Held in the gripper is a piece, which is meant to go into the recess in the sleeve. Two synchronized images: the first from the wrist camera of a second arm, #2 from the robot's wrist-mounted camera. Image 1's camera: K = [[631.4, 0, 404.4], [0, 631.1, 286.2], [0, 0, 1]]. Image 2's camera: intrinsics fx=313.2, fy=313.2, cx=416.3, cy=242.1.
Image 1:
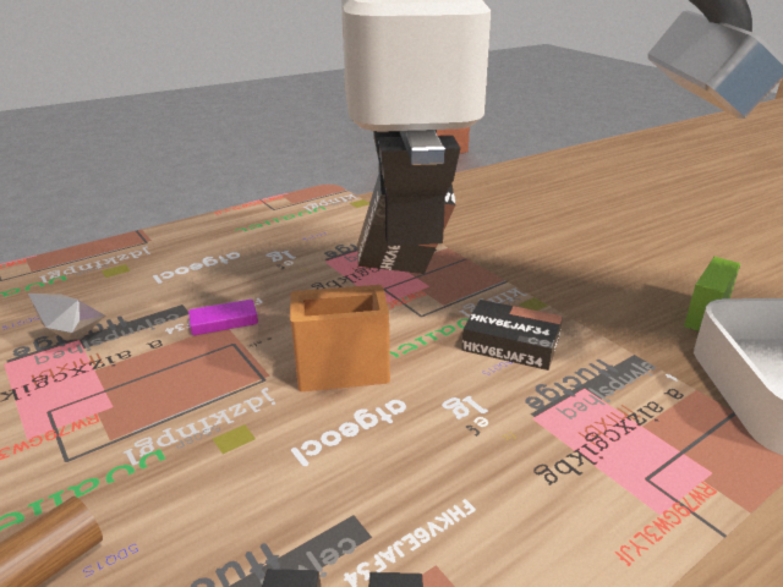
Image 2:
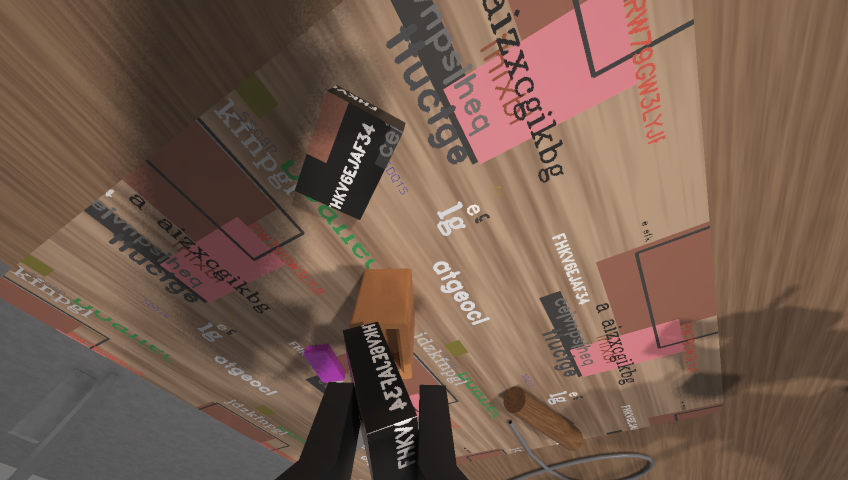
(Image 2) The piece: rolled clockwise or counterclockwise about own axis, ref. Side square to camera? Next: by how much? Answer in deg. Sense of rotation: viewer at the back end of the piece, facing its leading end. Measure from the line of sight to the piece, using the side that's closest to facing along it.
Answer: 7° clockwise
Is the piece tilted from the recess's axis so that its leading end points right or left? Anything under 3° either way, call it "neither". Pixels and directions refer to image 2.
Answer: left
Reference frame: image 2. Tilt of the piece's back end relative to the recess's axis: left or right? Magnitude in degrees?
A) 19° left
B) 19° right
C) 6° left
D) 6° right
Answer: B
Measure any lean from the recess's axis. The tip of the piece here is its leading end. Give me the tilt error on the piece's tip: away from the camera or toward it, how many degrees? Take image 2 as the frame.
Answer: Away from the camera, 17°
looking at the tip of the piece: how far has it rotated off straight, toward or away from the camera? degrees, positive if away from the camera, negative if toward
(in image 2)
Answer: +17°
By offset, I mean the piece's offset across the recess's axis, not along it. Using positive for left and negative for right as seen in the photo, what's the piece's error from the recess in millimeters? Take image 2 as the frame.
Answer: +8.2 mm
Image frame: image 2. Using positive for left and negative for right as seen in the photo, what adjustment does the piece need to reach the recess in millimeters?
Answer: -8.2 mm
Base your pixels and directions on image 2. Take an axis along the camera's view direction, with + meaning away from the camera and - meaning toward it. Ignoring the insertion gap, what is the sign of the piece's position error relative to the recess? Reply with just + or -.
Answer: -
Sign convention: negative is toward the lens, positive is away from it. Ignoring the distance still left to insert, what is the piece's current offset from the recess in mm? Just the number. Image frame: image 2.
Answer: -25.1
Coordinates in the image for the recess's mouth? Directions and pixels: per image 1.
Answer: (338, 302)
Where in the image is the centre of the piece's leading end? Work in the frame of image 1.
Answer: (390, 258)
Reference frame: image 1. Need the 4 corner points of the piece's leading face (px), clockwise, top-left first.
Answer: (357, 243), (421, 251), (424, 274), (357, 266)
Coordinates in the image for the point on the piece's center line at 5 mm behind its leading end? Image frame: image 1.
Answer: (393, 252)
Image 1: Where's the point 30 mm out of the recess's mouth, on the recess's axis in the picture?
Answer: (335, 247)
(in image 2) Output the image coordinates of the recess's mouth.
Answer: (383, 353)
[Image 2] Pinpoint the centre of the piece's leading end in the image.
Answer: (364, 356)
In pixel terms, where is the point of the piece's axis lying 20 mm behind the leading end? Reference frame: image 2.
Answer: (375, 392)
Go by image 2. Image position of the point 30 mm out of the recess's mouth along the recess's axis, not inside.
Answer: (374, 410)
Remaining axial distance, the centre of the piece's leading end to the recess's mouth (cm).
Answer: 2.10 cm
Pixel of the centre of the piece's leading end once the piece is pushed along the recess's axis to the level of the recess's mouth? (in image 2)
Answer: (372, 319)
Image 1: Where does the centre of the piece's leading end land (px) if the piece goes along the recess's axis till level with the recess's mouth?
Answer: (391, 295)
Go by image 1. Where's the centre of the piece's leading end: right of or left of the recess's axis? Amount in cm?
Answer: 2.60 cm right
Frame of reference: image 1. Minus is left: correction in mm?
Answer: -26.0 mm
